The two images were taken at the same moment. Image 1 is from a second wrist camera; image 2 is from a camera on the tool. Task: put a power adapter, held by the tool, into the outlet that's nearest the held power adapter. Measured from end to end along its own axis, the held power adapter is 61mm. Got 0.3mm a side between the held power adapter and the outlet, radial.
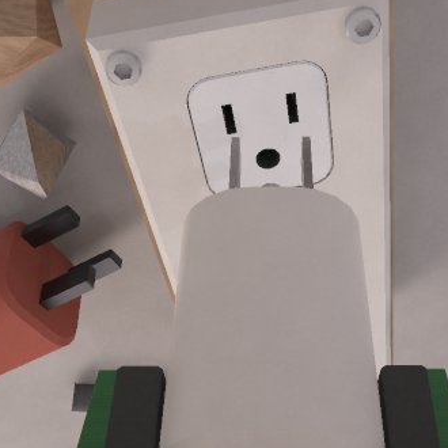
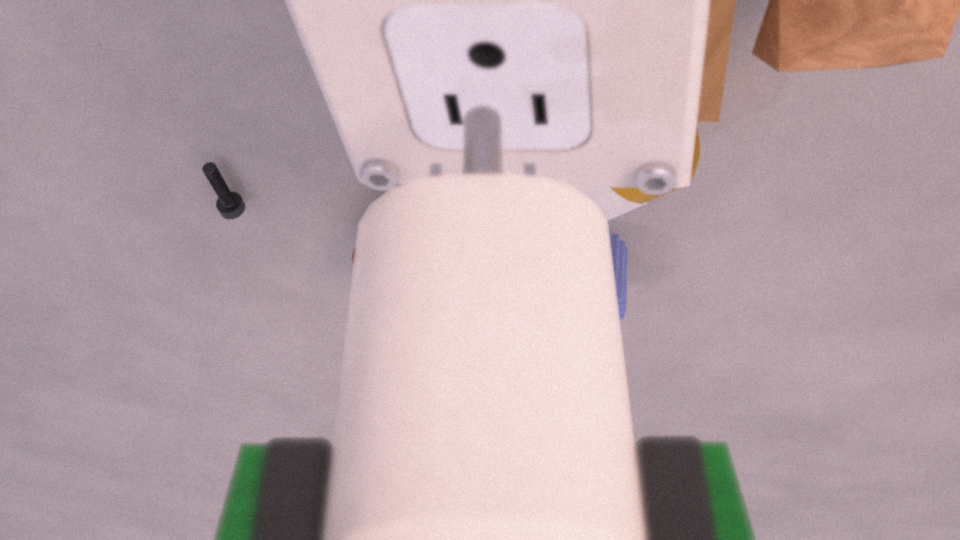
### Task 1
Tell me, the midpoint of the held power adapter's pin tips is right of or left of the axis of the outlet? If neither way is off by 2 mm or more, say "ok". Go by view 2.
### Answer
ok
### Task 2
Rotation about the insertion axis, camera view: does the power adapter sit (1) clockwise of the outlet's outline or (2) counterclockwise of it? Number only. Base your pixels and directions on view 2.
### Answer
1
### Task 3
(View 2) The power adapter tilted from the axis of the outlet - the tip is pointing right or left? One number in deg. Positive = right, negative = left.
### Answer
-5.8
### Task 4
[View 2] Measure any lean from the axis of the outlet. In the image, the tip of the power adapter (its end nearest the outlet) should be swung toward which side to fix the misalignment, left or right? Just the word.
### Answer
right
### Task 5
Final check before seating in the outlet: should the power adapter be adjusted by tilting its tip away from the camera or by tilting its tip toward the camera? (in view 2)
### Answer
It should be adjusted by tilting its tip 8.9° toward the camera.
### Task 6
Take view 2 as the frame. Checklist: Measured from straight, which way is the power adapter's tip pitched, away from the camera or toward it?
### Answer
The tip is pitched 8.9° away from the camera.
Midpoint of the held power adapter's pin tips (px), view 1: (271, 168)
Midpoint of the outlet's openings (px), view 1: (264, 135)
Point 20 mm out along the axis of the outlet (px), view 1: (276, 196)
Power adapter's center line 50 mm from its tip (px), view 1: (271, 416)
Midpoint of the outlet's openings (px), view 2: (491, 85)
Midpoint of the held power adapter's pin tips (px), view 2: (482, 150)
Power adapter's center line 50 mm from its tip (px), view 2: (484, 500)
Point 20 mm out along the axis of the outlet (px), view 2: (475, 202)
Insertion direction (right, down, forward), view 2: [0.11, -0.86, 0.50]
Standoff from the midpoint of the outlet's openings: 11.5 mm
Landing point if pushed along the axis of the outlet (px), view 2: (491, 86)
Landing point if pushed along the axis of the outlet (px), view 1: (264, 134)
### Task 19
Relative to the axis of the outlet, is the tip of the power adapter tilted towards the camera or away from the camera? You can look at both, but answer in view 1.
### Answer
Towards
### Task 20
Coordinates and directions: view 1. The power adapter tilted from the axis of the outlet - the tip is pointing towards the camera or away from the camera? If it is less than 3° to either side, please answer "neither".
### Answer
Towards
